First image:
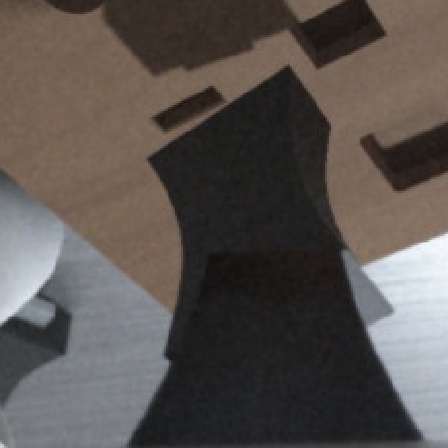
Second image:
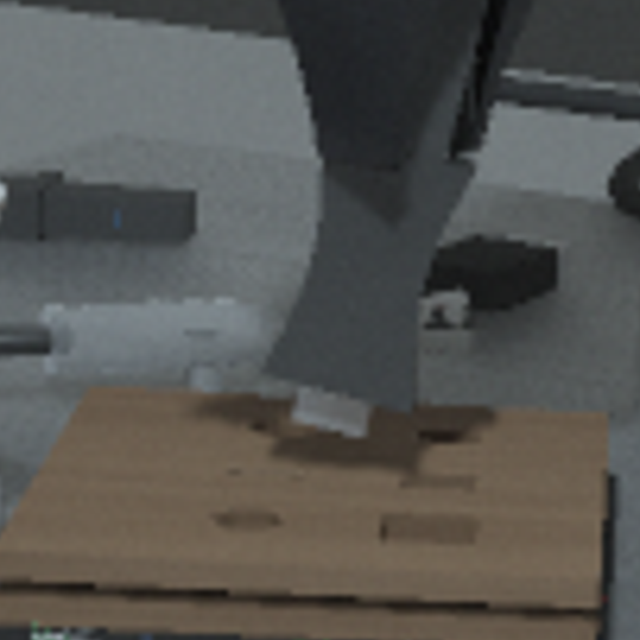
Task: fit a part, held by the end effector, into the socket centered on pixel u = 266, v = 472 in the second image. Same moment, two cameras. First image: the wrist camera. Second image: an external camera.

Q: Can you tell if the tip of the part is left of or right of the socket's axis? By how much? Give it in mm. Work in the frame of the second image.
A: Right, 8.2 mm
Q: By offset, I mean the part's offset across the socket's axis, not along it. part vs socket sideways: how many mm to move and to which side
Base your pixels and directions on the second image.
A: 8.2 mm, left
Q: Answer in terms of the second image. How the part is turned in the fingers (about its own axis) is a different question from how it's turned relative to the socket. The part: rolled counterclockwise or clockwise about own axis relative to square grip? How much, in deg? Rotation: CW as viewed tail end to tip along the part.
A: Counterclockwise, 30°
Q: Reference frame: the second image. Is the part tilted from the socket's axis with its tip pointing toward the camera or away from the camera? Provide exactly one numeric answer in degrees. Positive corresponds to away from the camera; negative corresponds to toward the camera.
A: -2
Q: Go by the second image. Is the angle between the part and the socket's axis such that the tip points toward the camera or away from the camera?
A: Toward
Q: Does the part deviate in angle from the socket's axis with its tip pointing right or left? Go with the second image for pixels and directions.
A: Left
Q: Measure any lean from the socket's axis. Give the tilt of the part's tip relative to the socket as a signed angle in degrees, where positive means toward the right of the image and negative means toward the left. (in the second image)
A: -12°
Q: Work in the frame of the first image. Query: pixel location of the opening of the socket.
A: (187, 110)
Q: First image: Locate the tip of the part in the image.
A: (233, 116)
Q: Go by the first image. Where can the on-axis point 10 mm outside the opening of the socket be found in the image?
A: (183, 160)
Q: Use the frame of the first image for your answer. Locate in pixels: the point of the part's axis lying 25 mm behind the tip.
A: (259, 236)
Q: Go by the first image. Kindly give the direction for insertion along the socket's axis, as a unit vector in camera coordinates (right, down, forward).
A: [-0.01, -0.82, 0.58]
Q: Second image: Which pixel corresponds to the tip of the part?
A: (328, 427)
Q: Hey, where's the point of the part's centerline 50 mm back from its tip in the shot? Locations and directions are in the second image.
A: (418, 79)
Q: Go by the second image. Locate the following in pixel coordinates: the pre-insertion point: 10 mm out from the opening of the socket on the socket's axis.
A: (267, 402)
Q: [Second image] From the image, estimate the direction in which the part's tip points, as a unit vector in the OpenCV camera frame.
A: [-0.28, 0.94, 0.19]
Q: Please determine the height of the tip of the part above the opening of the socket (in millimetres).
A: 6.8 mm
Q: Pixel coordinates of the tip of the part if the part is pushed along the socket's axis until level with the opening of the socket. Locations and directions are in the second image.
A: (326, 474)
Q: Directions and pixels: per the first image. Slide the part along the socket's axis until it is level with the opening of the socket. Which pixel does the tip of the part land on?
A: (235, 82)
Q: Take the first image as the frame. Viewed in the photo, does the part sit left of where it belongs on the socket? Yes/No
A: No
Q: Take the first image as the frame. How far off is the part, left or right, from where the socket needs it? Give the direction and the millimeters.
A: 6.2 mm right
